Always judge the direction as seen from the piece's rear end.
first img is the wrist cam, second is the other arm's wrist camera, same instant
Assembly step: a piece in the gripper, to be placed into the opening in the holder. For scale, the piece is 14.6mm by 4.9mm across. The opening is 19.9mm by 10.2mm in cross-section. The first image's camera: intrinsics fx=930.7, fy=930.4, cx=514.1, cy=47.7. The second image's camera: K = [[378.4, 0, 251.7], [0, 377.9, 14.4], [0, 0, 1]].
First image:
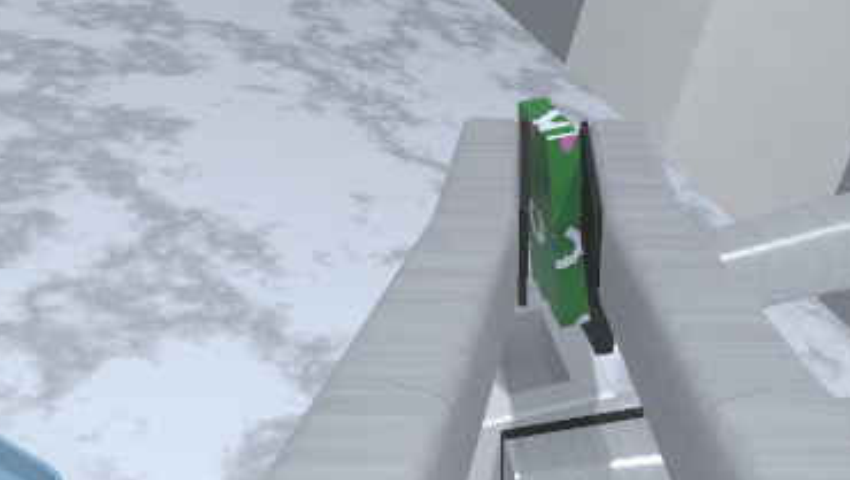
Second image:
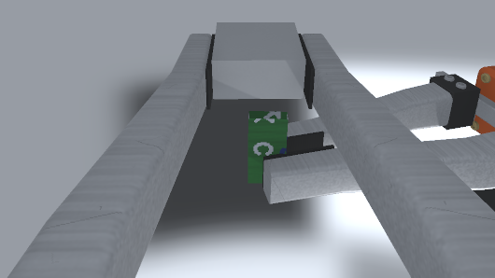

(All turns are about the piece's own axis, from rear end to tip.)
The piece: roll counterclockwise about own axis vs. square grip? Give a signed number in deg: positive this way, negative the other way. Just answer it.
17
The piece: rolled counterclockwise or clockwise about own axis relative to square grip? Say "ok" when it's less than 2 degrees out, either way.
counterclockwise
